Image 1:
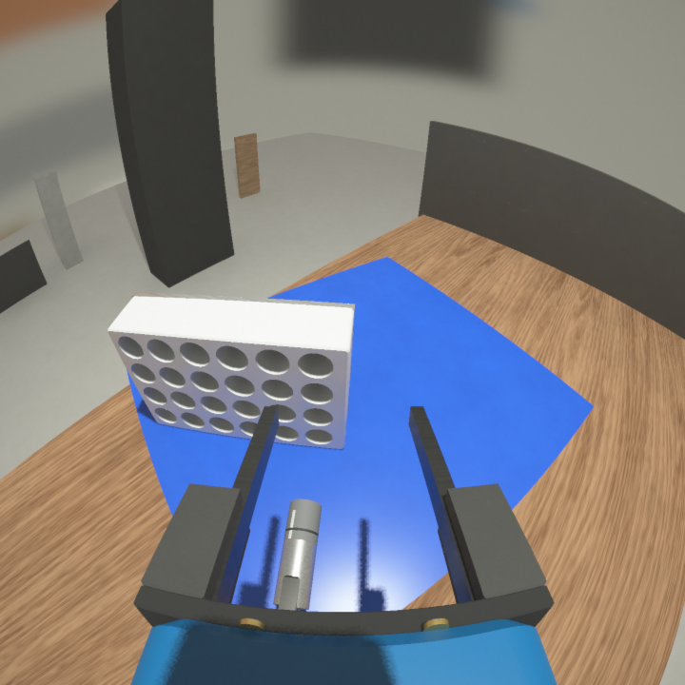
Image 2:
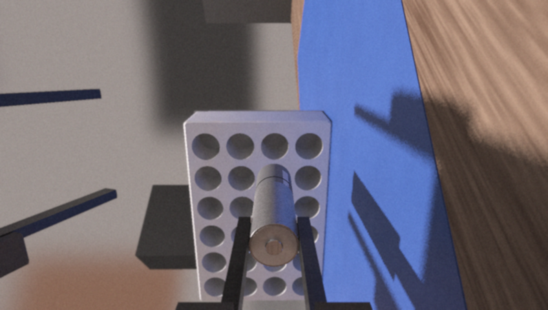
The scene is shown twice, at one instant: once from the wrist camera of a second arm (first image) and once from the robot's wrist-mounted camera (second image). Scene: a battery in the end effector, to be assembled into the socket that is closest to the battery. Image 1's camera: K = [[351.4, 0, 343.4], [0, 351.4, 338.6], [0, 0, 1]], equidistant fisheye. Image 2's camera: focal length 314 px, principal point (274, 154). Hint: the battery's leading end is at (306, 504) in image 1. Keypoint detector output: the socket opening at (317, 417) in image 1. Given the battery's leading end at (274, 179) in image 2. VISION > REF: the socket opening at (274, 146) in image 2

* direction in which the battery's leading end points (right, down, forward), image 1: [0.08, -0.66, 0.75]
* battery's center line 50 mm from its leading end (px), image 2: (274, 220)
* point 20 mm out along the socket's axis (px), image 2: (275, 154)
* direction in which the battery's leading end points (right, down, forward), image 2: [0.00, -0.32, 0.95]
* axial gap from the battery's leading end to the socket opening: 73.5 mm
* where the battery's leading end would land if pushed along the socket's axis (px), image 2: (272, 145)
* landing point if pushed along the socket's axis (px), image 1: (319, 416)

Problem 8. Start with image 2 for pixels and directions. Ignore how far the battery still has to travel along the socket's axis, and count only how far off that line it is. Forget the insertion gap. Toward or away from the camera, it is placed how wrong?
Too much toward the camera

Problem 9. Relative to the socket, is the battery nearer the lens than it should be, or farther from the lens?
Nearer

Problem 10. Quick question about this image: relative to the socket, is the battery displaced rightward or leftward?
It's displaced leftward.

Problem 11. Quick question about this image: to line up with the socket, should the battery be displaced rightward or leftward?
It should be displaced rightward.

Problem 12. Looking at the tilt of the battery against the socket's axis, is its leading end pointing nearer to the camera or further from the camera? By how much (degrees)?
0 deg

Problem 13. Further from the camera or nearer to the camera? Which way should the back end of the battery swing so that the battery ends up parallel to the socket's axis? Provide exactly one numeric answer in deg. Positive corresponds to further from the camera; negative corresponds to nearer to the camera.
0

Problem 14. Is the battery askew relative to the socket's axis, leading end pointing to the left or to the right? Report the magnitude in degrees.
right, 1 deg
